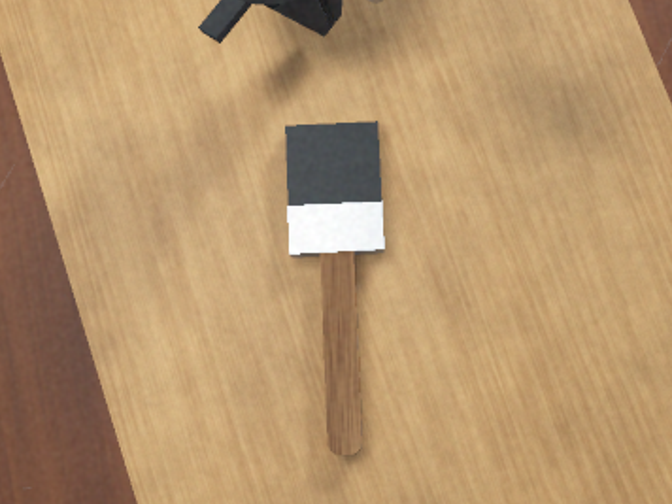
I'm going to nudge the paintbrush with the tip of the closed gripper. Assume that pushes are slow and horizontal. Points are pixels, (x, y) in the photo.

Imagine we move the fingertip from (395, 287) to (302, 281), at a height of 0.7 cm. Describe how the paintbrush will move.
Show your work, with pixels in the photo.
In the photo, it goes mostly left.
The center of mass is at (337, 250).
The push's line passes below the center of mass.
Pushing left, below the center of mass, turns it clockwise.
Answer: It slides, and turns clockwise by about 30° (seen from above).
